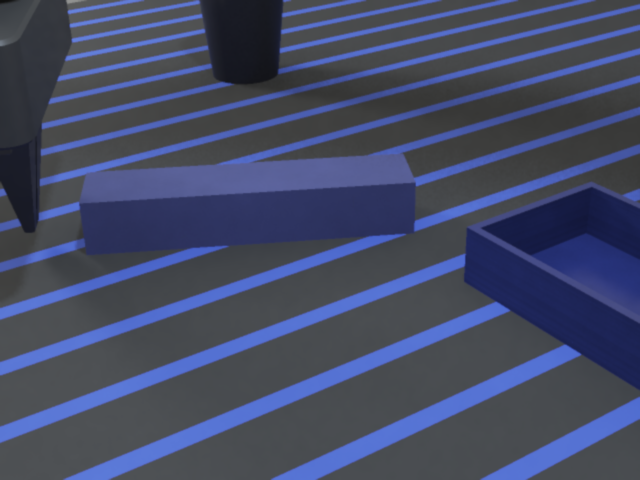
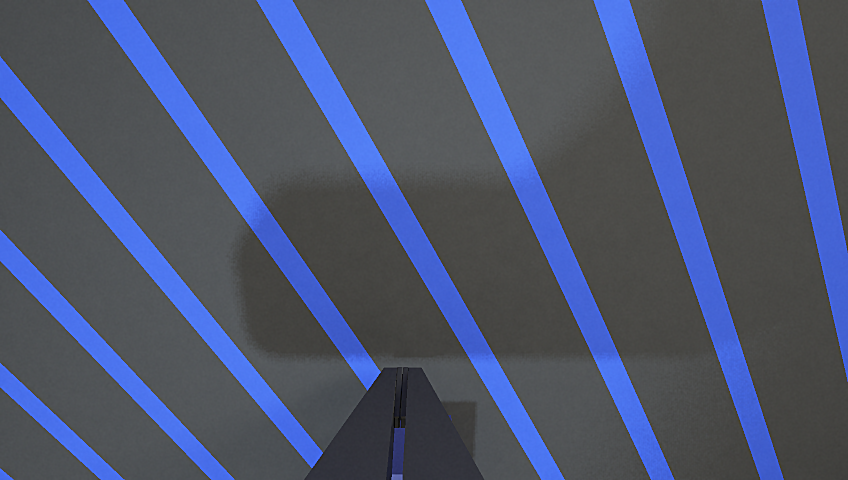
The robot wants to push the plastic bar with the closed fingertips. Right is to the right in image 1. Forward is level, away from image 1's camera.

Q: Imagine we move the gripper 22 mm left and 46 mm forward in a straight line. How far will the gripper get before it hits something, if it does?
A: All the way
